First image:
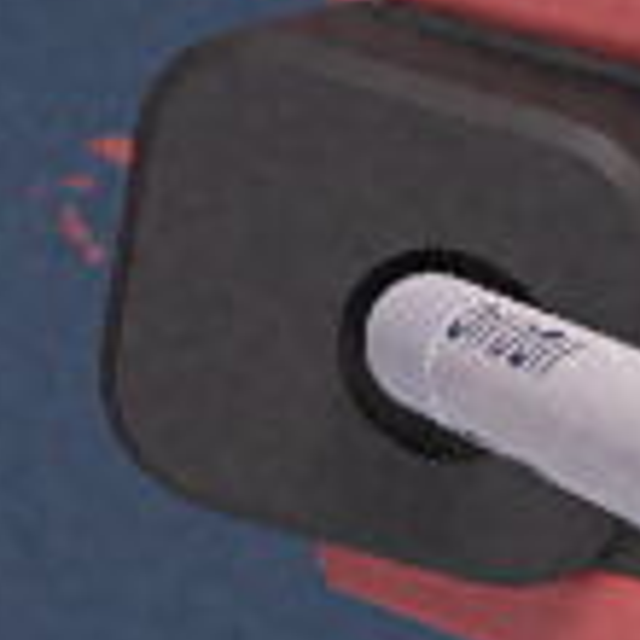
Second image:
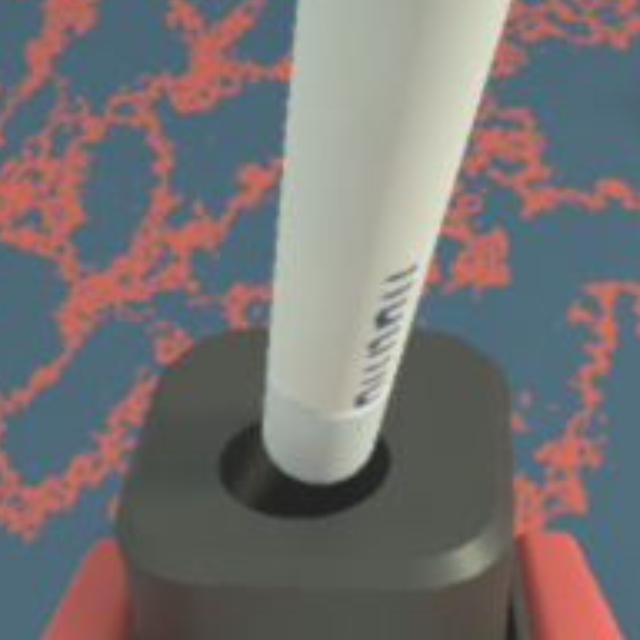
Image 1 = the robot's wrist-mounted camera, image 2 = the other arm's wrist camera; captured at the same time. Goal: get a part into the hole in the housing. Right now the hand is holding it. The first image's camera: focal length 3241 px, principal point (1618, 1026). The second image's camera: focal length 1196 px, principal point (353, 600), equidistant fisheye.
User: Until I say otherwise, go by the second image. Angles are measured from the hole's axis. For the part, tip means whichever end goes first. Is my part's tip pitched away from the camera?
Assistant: Yes.
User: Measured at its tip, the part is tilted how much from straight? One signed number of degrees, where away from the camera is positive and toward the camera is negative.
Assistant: +30°
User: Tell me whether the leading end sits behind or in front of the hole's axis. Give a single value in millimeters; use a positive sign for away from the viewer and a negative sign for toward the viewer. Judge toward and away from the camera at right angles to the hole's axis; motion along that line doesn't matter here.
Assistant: 0.6
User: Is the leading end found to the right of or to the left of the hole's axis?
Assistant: right
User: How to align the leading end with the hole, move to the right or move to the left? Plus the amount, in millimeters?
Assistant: left, 1.2 mm
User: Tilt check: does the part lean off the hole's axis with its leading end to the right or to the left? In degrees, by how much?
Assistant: left, 5°
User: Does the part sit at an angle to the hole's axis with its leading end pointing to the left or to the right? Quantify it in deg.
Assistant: left, 5°
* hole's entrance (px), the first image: (447, 356)
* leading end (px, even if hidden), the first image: (430, 341)
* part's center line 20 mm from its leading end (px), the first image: (536, 389)
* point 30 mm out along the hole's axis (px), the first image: (316, 453)
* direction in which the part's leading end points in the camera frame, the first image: [-0.58, -0.30, 0.76]
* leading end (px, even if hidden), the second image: (318, 435)
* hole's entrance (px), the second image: (304, 461)
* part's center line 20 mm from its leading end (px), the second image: (341, 313)
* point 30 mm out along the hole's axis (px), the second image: (279, 100)
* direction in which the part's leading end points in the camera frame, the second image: [-0.10, 0.25, 0.96]
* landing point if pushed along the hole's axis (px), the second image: (319, 455)
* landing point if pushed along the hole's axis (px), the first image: (438, 336)
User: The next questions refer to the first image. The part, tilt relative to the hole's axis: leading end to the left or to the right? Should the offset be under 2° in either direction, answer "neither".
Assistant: left
